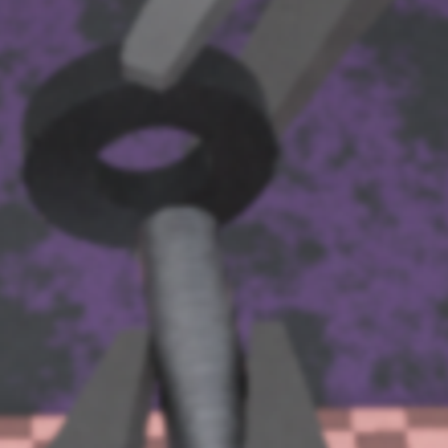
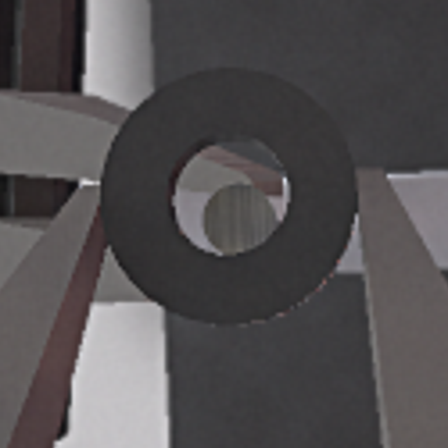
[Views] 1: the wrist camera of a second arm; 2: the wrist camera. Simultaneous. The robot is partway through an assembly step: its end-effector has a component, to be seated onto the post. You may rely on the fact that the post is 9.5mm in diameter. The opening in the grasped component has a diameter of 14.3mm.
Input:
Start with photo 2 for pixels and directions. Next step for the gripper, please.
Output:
It's lined up and straight, so push it straight on.
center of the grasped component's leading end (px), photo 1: (152, 170)
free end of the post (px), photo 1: (177, 234)
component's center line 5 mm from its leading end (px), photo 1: (147, 139)
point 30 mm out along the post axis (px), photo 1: (146, 52)
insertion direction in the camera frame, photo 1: [0.16, 0.74, -0.65]
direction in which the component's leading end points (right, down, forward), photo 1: [0.16, 0.74, -0.65]
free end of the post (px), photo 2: (238, 219)
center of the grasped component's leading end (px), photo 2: (232, 199)
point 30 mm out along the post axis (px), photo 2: (215, 192)
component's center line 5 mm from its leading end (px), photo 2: (228, 194)
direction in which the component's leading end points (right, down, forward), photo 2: [0.07, 0.25, 0.97]
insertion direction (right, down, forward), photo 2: [0.07, 0.25, 0.97]
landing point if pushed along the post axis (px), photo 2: (238, 207)
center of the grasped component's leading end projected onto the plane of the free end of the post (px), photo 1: (163, 237)
